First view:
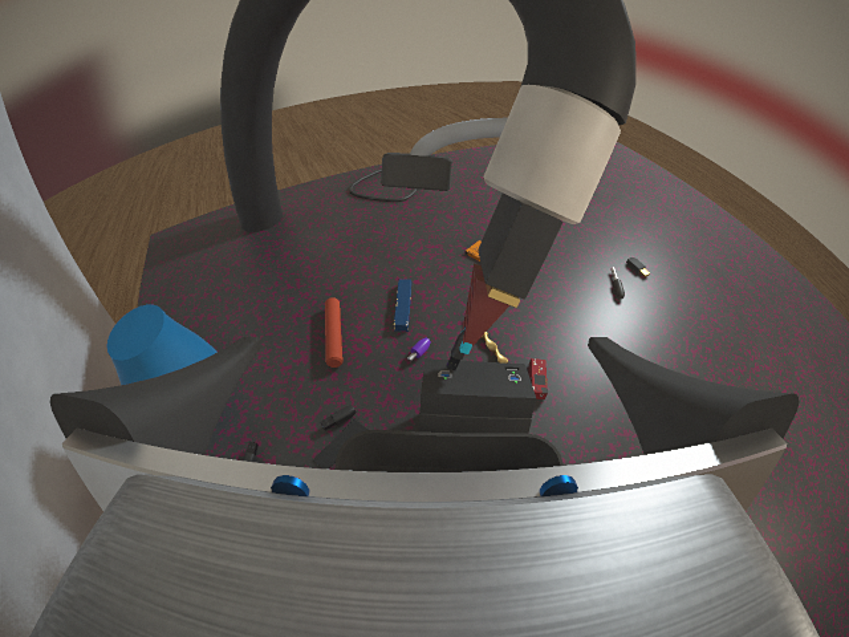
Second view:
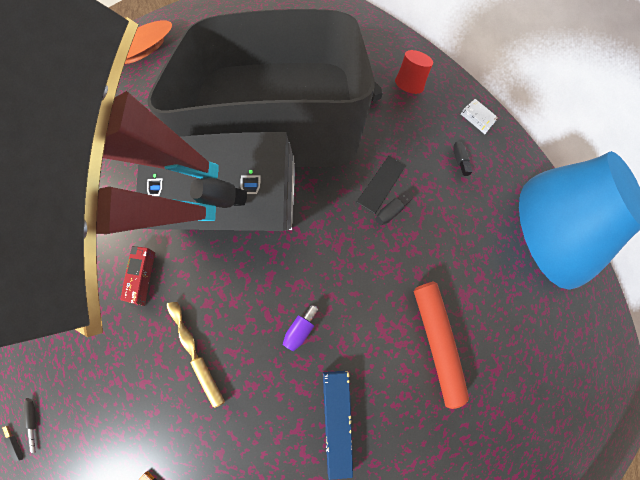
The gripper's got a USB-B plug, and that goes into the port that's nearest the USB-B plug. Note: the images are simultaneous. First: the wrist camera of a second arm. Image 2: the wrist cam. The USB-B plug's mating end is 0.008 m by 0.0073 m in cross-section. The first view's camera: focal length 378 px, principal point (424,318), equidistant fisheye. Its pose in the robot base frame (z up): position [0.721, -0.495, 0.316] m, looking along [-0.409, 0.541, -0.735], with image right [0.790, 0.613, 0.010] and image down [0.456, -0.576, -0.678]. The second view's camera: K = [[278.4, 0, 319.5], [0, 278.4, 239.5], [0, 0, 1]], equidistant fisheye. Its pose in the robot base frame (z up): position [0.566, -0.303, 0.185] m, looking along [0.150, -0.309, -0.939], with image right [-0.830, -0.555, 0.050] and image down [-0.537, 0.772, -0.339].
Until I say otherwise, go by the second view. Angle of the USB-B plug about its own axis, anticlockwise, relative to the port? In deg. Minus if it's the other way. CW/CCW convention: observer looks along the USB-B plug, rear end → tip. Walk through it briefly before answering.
Across its tip, its midline runs from (239,205) to (240,191)
Matched to the port, that would run from (239,205) to (240,191)
So it's rolled about 0°
=> 0
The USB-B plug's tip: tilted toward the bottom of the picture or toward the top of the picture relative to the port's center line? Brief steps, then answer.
Tip at (240,198)
30 mm back along its center line: (202,190)
If it were straight, that would be at (222,192)
The difference has a component of 4.0 px toward the top of the picture
At about 2.45 px/mm, that's 4.0 / 2.45 = 1.6 mm
Its rear end leans asin(1.6 / 30) = 3° that way, so its tip points toward the bottom of the picture
=> down
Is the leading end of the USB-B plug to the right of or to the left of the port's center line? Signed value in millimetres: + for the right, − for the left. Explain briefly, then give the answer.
Tip at (240,198), port at (250,184)
Gap along the axis ≈ 2.6 mm
Pushed straight in, it lands at (241,199)
Its miss has a component of 8.6 px to the left
Scale that way ≈ 1.89 px/mm
Offset = 8.6 / 1.89 = 4.6 mm
=> -4.6
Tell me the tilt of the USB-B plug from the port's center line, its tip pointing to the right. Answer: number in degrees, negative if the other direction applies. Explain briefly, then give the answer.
Tip at (240,198)
30 mm back along its center line: (202,190)
If it were straight, that would be at (222,192)
The difference has a component of 21.2 px to the left
At about 2.28 px/mm, that's 21.2 / 2.28 = 9.3 mm
Its rear end leans asin(9.3 / 30) = 18° that way, so its tip points to the right
=> 18
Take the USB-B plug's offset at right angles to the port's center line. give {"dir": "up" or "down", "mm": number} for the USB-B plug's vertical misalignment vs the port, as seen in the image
{"dir": "down", "mm": 7.3}
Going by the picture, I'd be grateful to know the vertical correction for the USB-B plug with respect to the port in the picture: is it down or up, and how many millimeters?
Up, 7.3 mm
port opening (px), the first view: (445,374)
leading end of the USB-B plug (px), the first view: (450,367)
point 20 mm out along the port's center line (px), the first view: (446,352)
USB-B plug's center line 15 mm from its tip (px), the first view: (457,352)
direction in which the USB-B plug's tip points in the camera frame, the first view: [-0.35, 0.83, 0.44]
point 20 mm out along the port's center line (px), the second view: (241,179)
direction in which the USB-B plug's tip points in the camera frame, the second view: [0.27, -0.01, 0.96]
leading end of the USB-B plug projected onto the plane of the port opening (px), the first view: (450,369)
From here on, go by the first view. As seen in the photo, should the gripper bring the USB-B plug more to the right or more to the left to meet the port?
It should bring it more to the left.
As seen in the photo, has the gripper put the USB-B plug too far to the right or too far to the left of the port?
It has put it too far to the right.
